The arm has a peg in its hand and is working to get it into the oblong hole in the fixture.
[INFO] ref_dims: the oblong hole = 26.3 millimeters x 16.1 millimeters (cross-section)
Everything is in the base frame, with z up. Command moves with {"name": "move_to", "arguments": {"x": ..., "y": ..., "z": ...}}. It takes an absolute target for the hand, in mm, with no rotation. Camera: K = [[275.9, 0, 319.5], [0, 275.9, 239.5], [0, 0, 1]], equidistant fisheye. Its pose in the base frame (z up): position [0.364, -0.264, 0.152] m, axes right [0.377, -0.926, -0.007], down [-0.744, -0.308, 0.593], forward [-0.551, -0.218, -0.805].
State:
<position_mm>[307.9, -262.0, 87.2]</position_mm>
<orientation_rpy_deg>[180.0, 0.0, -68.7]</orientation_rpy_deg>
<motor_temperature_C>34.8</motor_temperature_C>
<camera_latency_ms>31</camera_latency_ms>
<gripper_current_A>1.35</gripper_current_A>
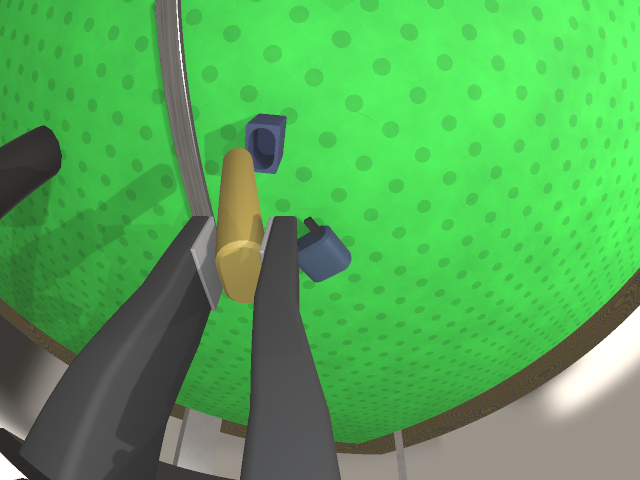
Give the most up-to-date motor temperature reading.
34.8 C
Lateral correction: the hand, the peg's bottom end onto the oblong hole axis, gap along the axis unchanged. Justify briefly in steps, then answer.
Now at [307.9, -262.0, 87.2]
Move by [3.4, -4.8, 0.0]
x: 307.9 + 3.4 = 311.3
y: -262.0 - 4.8 = -266.8
z: 87.2 + 0.0 = 87.2
Answer: {"name": "move_to", "arguments": {"x": 311.3, "y": -266.8, "z": 87.2}}
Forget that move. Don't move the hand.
{"name": "move_to", "arguments": {"x": 307.9, "y": -262.0, "z": 87.2}}
